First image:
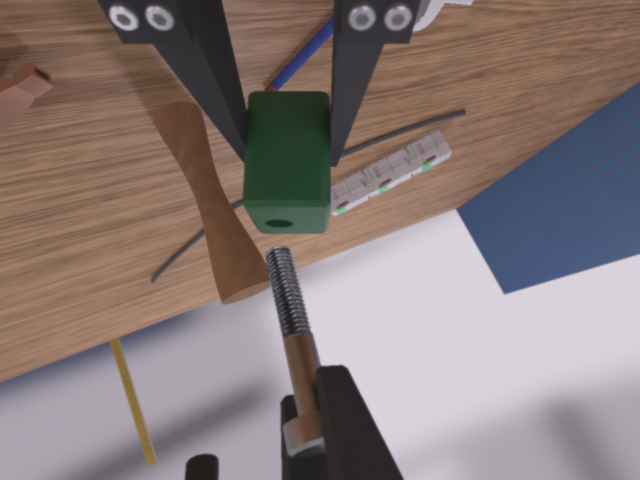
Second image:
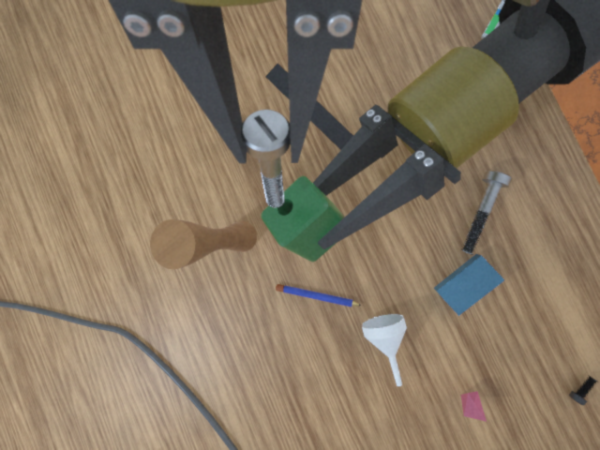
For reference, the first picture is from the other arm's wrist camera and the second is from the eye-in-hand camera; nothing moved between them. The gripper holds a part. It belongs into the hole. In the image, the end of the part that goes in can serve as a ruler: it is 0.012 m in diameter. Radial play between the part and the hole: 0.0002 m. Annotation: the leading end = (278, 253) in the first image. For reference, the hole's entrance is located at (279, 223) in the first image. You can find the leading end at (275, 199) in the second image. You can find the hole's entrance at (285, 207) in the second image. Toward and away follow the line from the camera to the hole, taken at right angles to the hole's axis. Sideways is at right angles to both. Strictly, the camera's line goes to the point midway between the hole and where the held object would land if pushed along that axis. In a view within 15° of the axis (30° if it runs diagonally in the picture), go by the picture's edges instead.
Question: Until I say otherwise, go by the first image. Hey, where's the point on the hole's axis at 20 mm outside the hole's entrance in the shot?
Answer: (277, 268)
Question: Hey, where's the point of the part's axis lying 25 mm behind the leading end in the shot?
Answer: (290, 303)
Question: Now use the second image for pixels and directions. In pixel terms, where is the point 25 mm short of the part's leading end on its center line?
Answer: (272, 182)
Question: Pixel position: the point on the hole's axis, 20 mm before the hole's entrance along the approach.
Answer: (270, 196)
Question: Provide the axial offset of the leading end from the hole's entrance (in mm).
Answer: 13.5
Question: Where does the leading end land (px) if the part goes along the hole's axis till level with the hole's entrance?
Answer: (285, 207)
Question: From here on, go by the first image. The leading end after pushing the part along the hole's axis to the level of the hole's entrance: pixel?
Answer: (279, 223)
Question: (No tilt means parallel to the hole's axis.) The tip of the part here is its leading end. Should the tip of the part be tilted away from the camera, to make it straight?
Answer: No
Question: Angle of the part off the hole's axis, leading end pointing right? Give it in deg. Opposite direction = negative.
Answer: -12
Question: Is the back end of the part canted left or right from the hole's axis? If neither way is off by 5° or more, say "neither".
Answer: right
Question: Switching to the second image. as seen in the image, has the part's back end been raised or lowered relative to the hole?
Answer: it's been raised.
